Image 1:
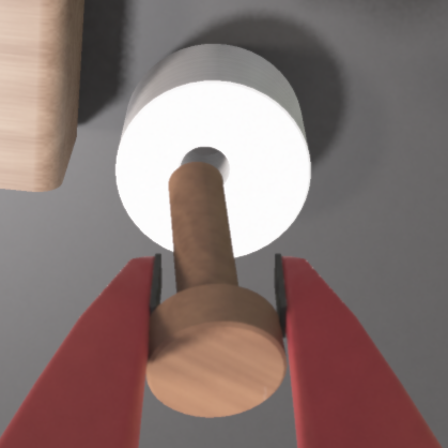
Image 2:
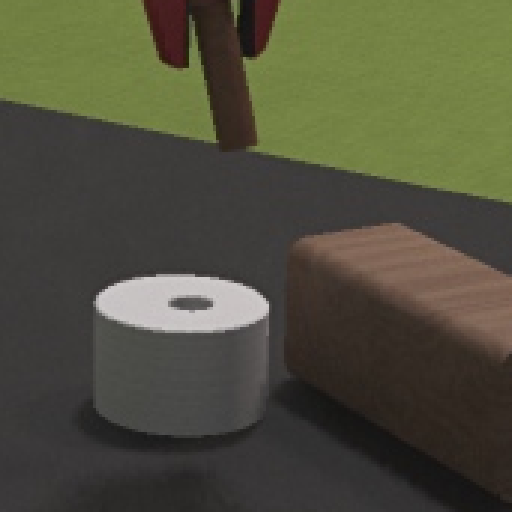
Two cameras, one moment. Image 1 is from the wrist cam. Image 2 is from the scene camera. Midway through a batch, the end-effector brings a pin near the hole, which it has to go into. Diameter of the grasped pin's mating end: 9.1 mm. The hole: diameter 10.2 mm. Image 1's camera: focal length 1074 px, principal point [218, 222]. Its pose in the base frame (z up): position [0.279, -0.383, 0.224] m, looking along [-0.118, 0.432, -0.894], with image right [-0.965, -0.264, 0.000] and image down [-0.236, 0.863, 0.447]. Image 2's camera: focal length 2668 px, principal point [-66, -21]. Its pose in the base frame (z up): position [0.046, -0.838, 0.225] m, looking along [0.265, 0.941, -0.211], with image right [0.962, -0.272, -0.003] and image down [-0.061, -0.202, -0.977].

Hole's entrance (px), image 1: [205, 170]
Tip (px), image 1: [195, 184]
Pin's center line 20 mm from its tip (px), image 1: [205, 267]
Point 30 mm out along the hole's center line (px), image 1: [203, 238]
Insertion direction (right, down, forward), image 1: [0.00, -0.45, 0.89]
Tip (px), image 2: [238, 147]
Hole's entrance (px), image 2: [190, 302]
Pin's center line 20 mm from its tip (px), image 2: [221, 58]
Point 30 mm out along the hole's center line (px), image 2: [192, 176]
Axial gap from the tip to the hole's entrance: 40.4 mm
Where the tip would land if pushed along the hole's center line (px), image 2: [235, 320]
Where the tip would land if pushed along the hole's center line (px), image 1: [199, 98]
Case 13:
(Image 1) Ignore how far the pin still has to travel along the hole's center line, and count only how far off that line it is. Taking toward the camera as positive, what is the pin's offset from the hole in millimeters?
15.3 mm
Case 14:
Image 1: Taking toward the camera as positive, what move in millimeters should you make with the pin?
-15.3 mm
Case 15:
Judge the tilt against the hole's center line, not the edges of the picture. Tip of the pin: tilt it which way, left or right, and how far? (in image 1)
6° to the right
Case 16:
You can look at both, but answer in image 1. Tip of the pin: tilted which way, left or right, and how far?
6° to the left
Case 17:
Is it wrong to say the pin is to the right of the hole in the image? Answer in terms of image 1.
Yes
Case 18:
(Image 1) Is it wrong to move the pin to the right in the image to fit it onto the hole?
No
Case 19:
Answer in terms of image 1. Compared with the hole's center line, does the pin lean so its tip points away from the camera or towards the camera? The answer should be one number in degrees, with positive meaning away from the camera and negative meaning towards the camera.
-14
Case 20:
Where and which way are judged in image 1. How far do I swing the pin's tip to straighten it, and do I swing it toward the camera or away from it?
14°, away from the camera
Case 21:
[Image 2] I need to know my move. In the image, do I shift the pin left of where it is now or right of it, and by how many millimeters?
Left of it, 10.1 mm
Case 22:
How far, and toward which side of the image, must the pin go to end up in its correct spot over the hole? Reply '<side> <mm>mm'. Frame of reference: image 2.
left 10.1mm
